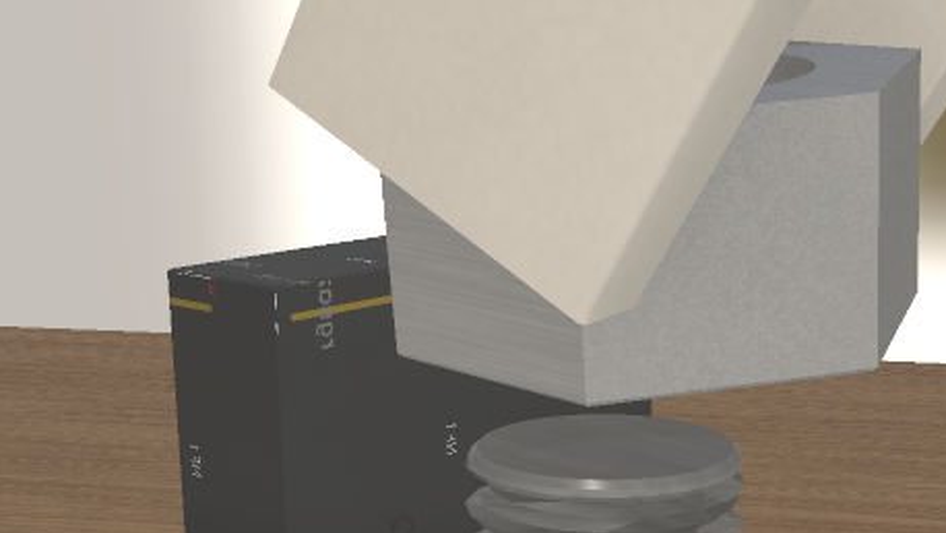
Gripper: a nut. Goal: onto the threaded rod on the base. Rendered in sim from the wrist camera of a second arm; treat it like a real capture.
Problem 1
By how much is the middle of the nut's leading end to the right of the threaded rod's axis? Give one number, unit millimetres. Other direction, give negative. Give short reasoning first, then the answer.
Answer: Lower end at (664, 326), threaded rod at (605, 444)
Gap along the axis ≈ 8.5 mm
Pushed straight on, it lands at (662, 446)
Its miss has a component of 56.9 px to the right
Scale that way ≈ 14.26 px/mm
Offset = 56.9 / 14.26 = 4.0 mm
=> 4.0

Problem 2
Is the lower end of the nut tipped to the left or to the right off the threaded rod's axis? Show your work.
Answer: Lower end at (664, 326)
10 mm back along its center line: (658, 180)
If it were straight, that would be at (666, 178)
The difference has a component of 8.3 px to the left
At about 14.97 px/mm, that's 8.3 / 14.97 = 0.6 mm
Its upper end leans asin(0.6 / 10) = 3° that way, so its lower end points to the right
=> Right

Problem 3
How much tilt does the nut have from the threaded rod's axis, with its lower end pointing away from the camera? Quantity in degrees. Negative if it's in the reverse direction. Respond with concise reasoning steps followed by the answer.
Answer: If it were straight, the nut would be seen about 79° from end-on
It's seen about 75° from end-on
Its upper end leans 79 - 75 = 4° nearer to the camera, so its lower end points further from the camera
=> 4
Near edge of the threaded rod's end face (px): (603, 479)
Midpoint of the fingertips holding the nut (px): (613, 159)
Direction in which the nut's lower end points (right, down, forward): [0.06, 0.93, 0.37]
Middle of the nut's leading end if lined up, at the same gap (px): (606, 325)
